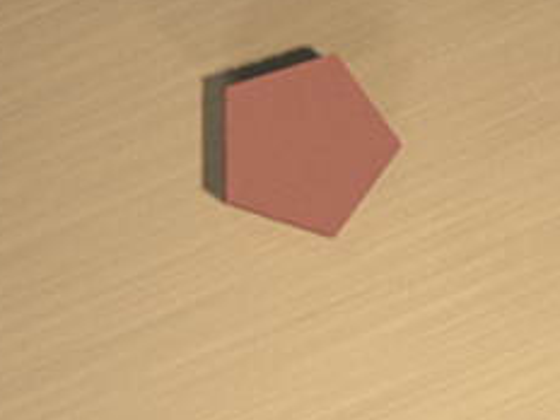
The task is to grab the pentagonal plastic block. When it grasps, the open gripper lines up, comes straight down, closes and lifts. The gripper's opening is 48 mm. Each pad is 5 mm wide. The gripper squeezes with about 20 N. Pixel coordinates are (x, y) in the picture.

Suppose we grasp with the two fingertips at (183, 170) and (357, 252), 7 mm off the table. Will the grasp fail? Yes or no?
No
